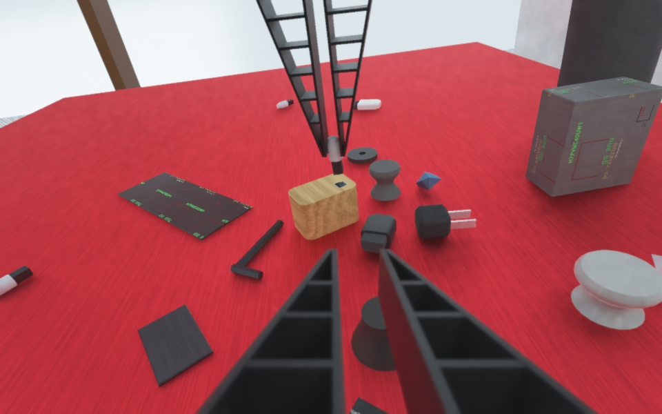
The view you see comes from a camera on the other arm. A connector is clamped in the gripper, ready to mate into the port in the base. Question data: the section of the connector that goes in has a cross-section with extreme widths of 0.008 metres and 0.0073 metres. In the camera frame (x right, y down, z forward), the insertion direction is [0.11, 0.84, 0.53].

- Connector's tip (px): (338, 172)
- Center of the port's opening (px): (340, 184)
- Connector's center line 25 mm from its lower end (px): (333, 143)
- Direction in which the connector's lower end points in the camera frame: [0.17, 0.82, 0.55]
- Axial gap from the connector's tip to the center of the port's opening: 10.4 mm
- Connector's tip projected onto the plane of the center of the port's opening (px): (340, 183)

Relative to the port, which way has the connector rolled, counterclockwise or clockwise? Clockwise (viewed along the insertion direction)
Clockwise

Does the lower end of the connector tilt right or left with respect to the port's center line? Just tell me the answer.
Right

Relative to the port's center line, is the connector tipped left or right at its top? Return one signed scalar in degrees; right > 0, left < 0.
-3
